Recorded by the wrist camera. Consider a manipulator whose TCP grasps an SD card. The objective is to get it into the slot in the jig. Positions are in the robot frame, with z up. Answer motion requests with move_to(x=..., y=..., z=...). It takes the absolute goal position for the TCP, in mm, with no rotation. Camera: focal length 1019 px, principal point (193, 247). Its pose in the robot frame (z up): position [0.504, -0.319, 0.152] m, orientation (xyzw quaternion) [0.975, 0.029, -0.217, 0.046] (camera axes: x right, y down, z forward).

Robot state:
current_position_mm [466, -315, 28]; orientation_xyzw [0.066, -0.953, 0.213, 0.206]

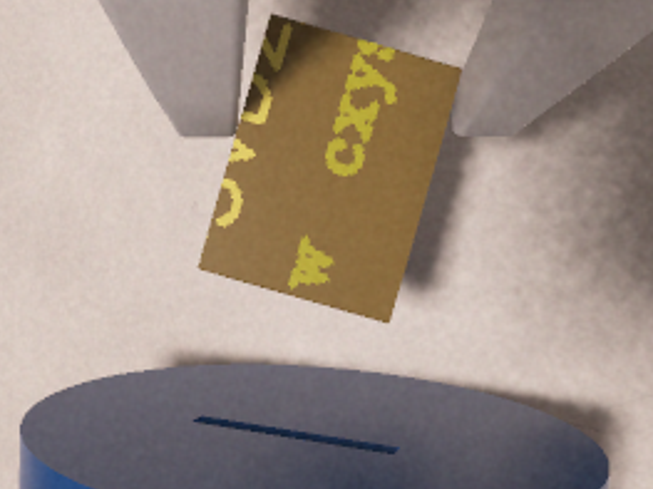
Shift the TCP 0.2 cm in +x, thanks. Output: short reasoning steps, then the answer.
Now at [466, -315, 28]
Move by [2, 0, 0]
x: 466 + 2 = 468
y: -315 + 0 = -315
z: 28 + 0 = 28
Answer: move_to(x=468, y=-315, z=28)
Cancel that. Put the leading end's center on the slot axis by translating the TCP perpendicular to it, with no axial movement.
move_to(x=468, y=-315, z=32)
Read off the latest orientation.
[0.066, -0.953, 0.213, 0.206]
